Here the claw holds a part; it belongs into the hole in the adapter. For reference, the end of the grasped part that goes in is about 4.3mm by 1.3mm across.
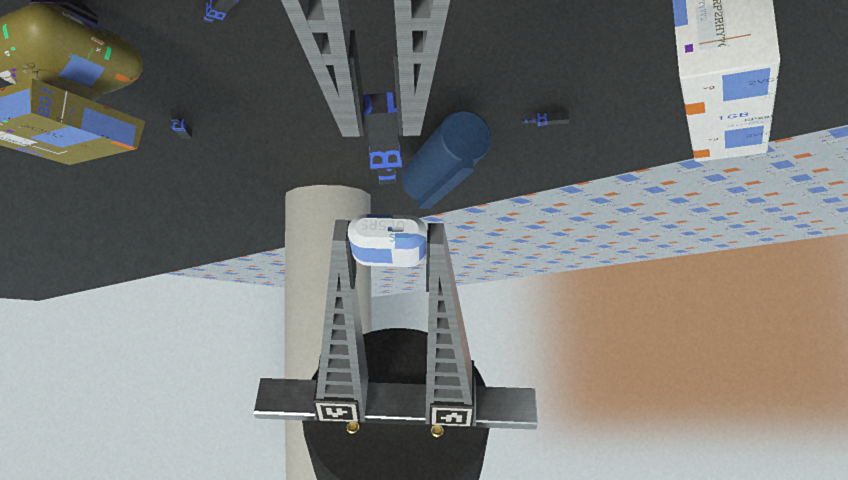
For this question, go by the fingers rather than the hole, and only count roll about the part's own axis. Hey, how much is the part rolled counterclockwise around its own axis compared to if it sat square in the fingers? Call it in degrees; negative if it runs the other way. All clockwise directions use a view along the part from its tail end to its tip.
+5
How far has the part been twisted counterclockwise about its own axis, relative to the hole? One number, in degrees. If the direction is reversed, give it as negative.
+7
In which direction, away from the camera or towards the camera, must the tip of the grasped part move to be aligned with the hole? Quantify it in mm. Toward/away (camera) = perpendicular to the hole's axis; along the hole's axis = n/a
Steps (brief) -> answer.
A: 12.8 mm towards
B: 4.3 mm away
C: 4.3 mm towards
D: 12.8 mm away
Tip at (387, 182), hole at (395, 229)
Gap along the axis ≈ 20.3 mm
Pushed straight in, it lands at (391, 215)
Its miss has a component of 14.0 px away from the camera
Scale that way ≈ 3.23 px/mm
Offset = 14.0 / 3.23 = 4.3 mm
Answer: C
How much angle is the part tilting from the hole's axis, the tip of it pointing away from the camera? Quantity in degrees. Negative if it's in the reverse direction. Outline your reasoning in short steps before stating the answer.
If it were straight, the part would be seen about 28° from end-on
It's seen about 36° from end-on
Its tail end leans 36 - 28 = 8° away from the camera, so its tip points towards the camera
Answer: -8
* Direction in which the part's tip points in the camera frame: [0.01, 0.52, 0.85]
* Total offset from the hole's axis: 4.4 mm
